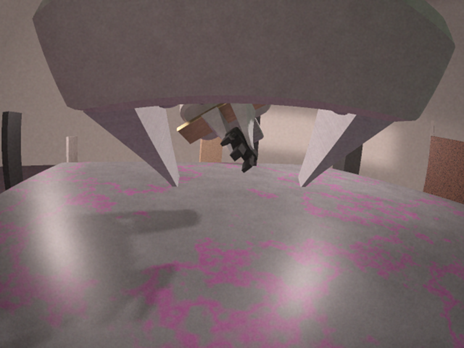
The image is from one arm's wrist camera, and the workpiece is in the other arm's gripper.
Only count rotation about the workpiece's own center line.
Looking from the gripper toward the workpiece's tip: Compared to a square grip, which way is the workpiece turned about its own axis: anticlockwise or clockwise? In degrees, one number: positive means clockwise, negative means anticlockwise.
11
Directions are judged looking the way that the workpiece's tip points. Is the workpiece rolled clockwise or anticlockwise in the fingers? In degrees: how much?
clockwise, 11 degrees
